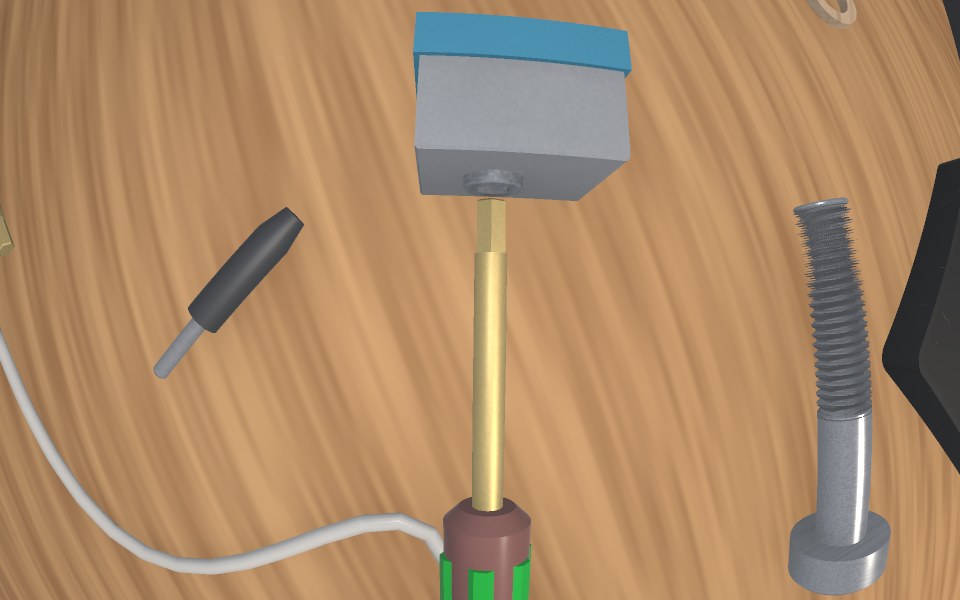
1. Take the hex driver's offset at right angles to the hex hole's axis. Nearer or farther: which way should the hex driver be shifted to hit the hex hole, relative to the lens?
Nearer
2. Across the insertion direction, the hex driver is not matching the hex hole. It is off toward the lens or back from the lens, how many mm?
Back from the lens, 2.5 mm.
